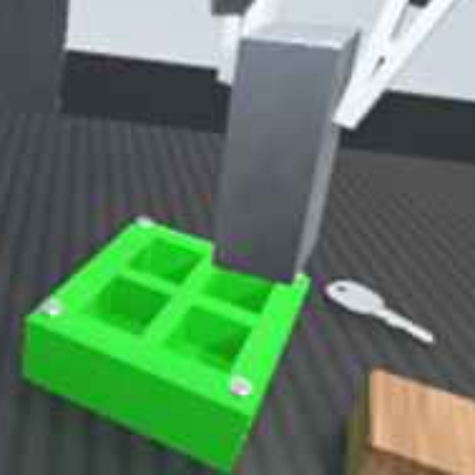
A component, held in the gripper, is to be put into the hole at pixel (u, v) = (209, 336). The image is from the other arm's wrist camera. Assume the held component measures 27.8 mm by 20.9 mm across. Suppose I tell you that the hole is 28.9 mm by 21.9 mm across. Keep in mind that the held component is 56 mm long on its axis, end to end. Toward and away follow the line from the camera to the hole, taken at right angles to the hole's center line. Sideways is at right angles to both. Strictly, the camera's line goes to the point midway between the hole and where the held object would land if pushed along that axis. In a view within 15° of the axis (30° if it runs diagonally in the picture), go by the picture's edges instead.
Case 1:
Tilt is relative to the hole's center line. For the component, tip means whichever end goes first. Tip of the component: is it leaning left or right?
Right.
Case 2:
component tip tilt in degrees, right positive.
7
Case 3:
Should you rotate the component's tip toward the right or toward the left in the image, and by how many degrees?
Toward the left, 7°
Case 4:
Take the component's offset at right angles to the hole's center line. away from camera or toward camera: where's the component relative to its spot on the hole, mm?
toward camera, 9.1 mm
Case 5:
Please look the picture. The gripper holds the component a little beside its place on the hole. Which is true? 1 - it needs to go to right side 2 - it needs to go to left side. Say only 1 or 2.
2
